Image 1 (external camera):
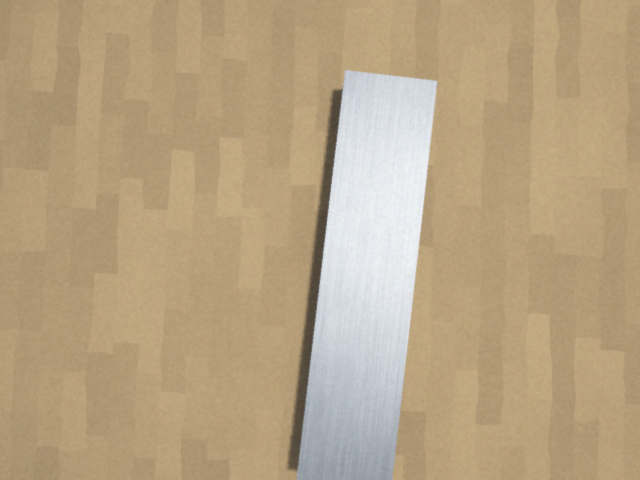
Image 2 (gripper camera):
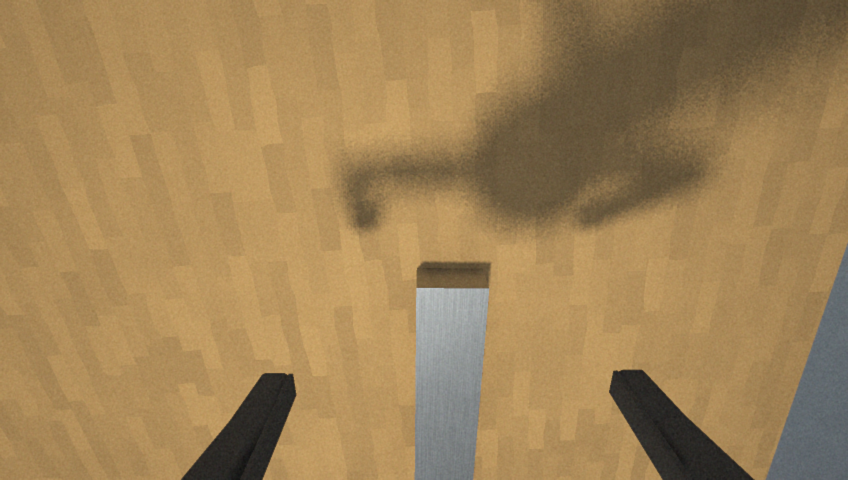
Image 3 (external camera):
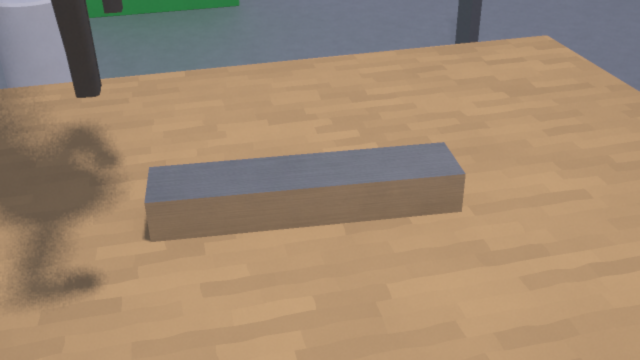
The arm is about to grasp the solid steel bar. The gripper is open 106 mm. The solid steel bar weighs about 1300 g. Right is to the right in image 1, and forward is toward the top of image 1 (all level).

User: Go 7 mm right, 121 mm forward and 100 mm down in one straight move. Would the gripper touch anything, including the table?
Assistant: No
